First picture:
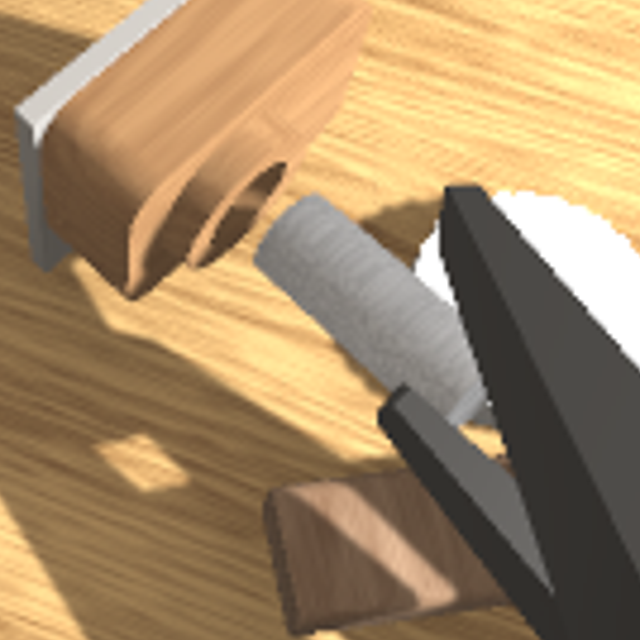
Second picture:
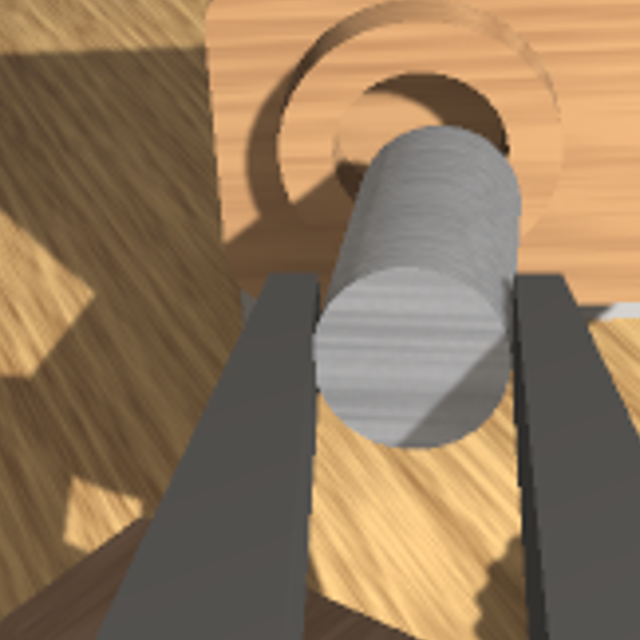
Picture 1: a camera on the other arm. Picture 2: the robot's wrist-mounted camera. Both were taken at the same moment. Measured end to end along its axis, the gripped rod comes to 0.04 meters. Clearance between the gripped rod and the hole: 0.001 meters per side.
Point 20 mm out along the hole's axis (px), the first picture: (339, 282)
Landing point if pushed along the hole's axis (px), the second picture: (438, 168)

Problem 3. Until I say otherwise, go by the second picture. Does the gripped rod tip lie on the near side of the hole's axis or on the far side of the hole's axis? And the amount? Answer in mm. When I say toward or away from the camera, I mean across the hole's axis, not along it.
2 mm to the far side
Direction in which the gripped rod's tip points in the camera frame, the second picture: [0.10, -0.32, 0.94]

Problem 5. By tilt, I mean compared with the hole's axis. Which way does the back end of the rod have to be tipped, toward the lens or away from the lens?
Away from the lens
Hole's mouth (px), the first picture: (248, 204)
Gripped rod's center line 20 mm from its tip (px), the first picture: (377, 309)
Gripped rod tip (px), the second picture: (440, 202)
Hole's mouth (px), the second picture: (420, 152)
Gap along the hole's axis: 8 mm
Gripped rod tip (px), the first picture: (289, 232)

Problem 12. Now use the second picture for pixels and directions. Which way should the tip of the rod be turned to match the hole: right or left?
Left
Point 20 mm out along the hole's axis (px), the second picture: (422, 243)
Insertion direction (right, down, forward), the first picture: [-0.69, -0.62, 0.37]
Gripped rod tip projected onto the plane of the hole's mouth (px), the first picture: (254, 202)
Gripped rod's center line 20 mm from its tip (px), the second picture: (427, 272)
